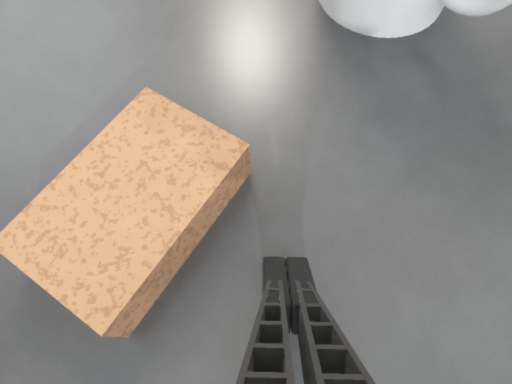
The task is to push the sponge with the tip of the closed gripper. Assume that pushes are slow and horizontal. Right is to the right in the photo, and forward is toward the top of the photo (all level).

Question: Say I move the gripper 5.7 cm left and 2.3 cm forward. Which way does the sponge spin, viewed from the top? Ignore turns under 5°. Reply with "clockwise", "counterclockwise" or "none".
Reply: none

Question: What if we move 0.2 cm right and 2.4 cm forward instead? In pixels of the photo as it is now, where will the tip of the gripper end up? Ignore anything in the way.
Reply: [286, 218]

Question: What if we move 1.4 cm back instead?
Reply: [286, 302]

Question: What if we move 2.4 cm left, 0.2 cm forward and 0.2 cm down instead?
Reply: [231, 266]

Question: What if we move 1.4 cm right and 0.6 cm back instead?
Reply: [317, 282]

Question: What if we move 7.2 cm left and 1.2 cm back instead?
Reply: [117, 296]
